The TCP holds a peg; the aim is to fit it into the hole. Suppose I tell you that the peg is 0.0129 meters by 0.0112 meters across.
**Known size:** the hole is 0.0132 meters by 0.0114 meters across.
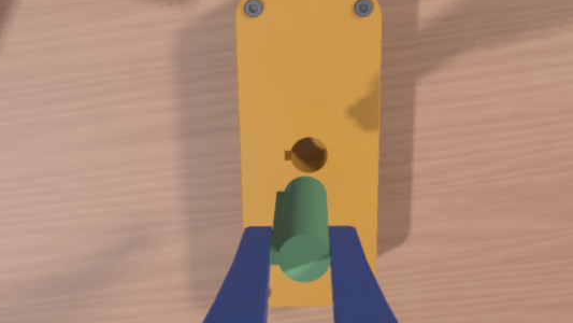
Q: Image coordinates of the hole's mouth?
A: (308, 155)
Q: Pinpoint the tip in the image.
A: (305, 196)
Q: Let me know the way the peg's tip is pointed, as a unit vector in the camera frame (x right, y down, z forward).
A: [-0.02, -0.32, 0.95]
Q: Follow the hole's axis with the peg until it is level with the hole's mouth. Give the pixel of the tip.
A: (304, 154)
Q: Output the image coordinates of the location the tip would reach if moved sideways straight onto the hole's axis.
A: (310, 197)
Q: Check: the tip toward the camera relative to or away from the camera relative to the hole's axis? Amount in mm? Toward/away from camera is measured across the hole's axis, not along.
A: Toward, 0.4 mm
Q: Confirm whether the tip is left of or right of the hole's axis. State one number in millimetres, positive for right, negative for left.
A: -1.3
